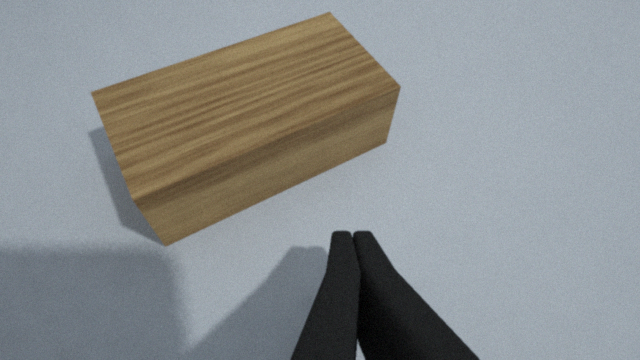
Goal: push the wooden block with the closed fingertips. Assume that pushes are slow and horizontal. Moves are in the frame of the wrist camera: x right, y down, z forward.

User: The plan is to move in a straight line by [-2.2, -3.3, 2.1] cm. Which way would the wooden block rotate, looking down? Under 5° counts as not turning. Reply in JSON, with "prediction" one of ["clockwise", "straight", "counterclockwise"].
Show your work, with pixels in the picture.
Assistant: The push goes from [350, 267] to [263, 132].
In the picture, it goes mostly up.
The center of mass is at [253, 120].
The push's line passes through the center of mass.
Pushing up, through the center of mass, slides it with almost no turn.
Answer: {"prediction": "straight"}

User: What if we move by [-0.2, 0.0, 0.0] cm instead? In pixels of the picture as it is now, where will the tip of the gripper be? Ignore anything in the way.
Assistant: [343, 267]

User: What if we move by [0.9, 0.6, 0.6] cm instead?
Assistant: [385, 286]
